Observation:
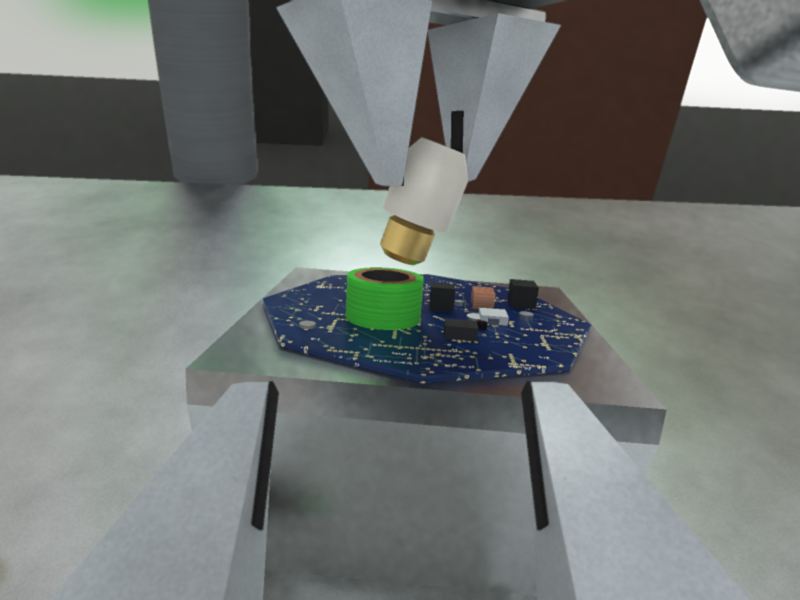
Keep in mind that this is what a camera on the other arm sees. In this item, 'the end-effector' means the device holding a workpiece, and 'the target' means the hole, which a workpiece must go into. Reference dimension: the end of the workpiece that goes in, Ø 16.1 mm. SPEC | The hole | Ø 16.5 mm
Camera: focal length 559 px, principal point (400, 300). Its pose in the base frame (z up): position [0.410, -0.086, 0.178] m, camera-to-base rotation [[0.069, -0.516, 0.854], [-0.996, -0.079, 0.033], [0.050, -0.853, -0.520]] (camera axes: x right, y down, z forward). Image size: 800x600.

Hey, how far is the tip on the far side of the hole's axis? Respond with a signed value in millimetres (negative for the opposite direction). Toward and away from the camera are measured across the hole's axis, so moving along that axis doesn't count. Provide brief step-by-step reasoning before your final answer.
Tip at (399, 258), hole at (385, 275)
Gap along the axis ≈ 7.0 mm
Pushed straight in, it lands at (398, 278)
Its miss has a component of 2.3 px nearer to the camera
Scale that way ≈ 0.7 px/mm
Offset = 2.3 / 0.7 = 3.3 mm
=> -3.3
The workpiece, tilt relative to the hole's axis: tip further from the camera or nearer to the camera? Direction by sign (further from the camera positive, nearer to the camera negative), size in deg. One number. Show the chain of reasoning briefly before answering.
If it were straight, the workpiece would be seen about 78° from end-on
It's seen about 79° from end-on
Its back end leans 79 - 78 = 1° further from the camera, so its tip points nearer to the camera
=> -1
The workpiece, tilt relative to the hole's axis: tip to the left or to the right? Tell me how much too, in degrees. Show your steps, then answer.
Tip at (399, 258)
30 mm back along its center line: (433, 172)
If it were straight, that would be at (406, 166)
The difference has a component of 27.4 px to the right
At about 3.14 px/mm, that's 27.4 / 3.14 = 8.7 mm
Its back end leans asin(8.7 / 30) = 17° that way, so its tip points to the left
=> left, 17°
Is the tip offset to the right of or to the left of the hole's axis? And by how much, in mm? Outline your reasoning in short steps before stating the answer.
Tip at (399, 258), hole at (385, 275)
Gap along the axis ≈ 7.0 mm
Pushed straight in, it lands at (398, 278)
Its miss has a component of 13.1 px to the right
Scale that way ≈ 2.95 px/mm
Offset = 13.1 / 2.95 = 4.4 mm
=> right, 4.4 mm
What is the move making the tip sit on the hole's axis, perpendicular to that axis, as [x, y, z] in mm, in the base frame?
[2.9, 4.6, -0.8]
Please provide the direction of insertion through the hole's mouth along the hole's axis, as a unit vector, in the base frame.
[-0.27, 0.00, -0.96]
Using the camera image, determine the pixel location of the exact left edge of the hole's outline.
(361, 274)
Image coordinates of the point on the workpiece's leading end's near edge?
(399, 262)
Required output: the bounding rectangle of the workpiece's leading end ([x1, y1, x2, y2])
[384, 251, 415, 265]
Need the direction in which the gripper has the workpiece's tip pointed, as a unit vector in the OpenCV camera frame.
[-0.35, 0.90, 0.26]
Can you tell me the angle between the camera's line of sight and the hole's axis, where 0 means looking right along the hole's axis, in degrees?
76°
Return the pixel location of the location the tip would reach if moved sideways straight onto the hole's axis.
(386, 255)
